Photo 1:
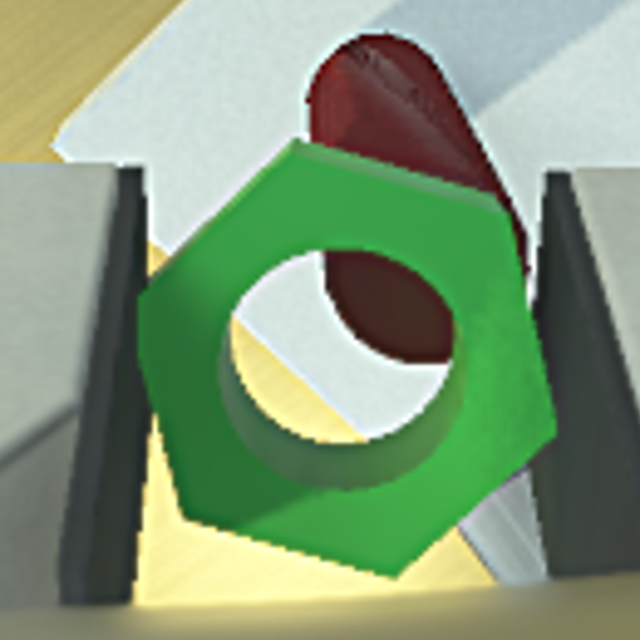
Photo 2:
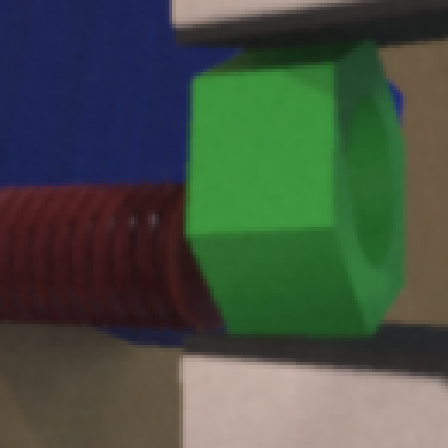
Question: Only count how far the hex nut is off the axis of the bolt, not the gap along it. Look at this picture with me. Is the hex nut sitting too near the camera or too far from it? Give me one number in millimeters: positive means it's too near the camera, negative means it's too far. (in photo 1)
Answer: -1 mm

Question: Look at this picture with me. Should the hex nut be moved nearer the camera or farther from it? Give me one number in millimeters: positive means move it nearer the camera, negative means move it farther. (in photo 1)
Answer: +1 mm

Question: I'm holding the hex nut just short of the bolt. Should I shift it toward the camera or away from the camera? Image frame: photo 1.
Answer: I should shift it toward the camera.

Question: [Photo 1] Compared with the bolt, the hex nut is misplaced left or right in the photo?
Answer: Left

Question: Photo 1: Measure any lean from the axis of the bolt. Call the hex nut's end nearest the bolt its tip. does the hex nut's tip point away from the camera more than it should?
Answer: yes
